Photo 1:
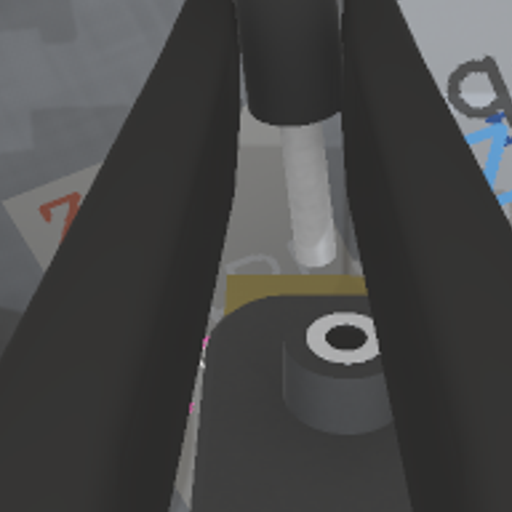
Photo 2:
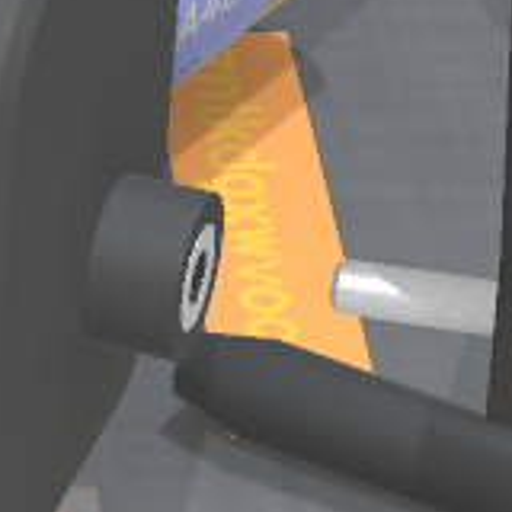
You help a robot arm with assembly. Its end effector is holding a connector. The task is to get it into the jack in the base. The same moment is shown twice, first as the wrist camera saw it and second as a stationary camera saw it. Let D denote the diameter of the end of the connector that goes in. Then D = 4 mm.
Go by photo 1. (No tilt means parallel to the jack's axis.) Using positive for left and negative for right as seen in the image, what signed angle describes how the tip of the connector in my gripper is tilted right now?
-6°

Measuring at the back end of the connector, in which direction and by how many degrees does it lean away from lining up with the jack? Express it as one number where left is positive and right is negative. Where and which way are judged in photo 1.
+6°

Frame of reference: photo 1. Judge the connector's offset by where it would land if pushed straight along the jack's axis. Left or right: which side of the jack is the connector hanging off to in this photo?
left

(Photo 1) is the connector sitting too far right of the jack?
no

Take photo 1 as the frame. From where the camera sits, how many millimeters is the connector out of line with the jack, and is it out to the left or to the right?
3 mm, to the left
